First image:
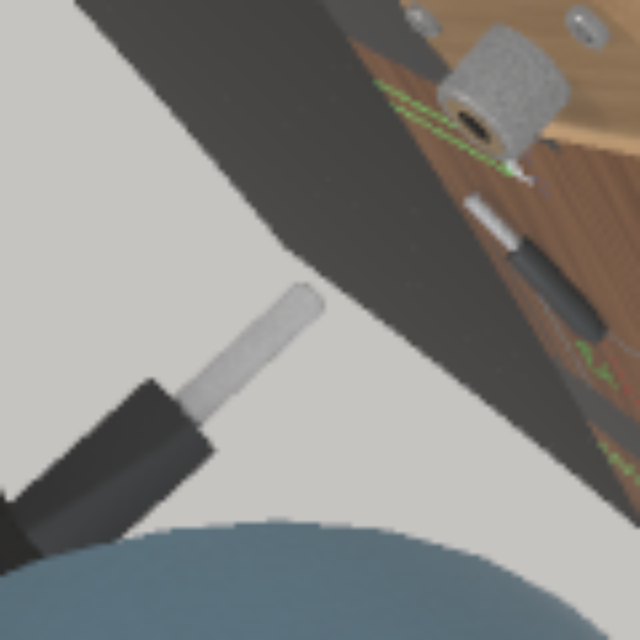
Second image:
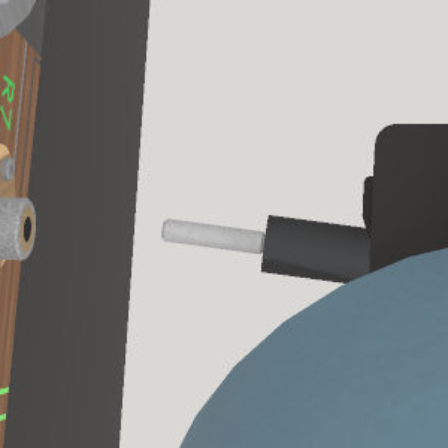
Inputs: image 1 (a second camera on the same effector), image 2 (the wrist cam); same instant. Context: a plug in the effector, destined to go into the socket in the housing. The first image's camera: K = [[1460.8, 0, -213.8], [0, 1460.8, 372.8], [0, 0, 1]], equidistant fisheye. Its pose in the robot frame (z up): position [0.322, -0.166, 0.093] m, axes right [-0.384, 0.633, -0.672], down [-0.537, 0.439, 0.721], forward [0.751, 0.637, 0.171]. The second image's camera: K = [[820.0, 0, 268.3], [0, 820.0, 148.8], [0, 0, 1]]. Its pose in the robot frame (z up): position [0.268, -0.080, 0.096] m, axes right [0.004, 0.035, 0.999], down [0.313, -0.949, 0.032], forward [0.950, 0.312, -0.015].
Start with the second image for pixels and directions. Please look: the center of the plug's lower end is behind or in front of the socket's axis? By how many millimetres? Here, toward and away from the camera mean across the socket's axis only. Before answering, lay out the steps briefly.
The second image: leading end at [163, 229], socket at [27, 229]
The first image: leading end at [314, 292], socket at [474, 127]
Let g be the gap along the axis, d the offset away from the second image's camera, and s the offset downward in the second image
s ≈ -0.7 mm
In the second image it looks 22.8 mm out along the axis: 0.96 g + 0.29 d = 22.8
In the first image it looks -0.8 mm across the axis (down is positive): -0.66 d - 0.75 s = -0.8
Solving: g = 23.1 mm, d = 2.0 mm
So: Behind, 2.0 mm
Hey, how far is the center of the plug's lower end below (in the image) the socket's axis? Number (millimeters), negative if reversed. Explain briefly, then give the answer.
Leading end at [163, 229], socket at [27, 229]
Gap along the axis ≈ 23.2 mm
Pushed straight in, it lands at [31, 225]
Its miss has a component of 4.2 px toward the top of the picture
Scale that way ≈ 5.77 px/mm
Offset = 4.2 / 5.77 = 0.7 mm
So: -0.7
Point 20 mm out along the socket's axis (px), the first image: [344, 272]
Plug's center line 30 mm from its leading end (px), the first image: [92, 496]
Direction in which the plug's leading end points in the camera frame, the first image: [0.73, -0.67, -0.11]
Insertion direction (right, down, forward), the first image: [0.67, -0.72, -0.17]
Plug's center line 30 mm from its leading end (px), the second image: [333, 252]
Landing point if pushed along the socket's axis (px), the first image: [465, 125]
